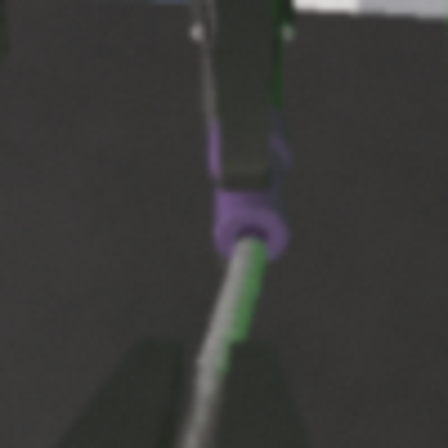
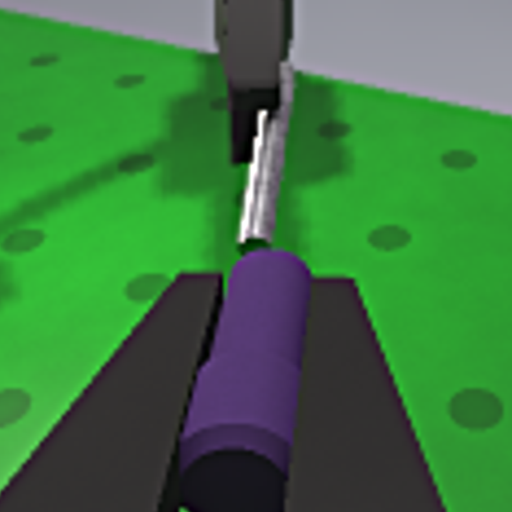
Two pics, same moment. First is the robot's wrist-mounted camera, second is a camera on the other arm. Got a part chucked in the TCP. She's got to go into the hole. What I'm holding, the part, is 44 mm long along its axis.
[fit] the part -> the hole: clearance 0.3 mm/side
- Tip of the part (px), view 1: (251, 251)
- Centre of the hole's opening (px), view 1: (252, 238)
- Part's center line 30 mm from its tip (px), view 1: (209, 394)
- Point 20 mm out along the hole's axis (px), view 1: (253, 322)
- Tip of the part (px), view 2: (254, 249)
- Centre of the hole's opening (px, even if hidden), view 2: (271, 283)
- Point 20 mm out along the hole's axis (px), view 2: (285, 204)
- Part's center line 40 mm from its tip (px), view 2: (280, 85)
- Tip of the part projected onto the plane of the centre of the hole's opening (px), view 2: (247, 281)
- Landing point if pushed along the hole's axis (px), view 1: (251, 221)
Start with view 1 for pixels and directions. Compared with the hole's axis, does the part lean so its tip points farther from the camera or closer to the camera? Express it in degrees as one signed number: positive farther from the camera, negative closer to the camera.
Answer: +1
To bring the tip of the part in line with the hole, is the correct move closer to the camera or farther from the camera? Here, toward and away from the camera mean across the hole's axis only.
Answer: Farther
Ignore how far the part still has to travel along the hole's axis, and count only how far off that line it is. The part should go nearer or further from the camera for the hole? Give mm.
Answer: Further, 3.5 mm.
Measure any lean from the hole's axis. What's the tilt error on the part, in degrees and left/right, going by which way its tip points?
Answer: 11° right
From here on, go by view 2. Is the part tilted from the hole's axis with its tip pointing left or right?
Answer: Right
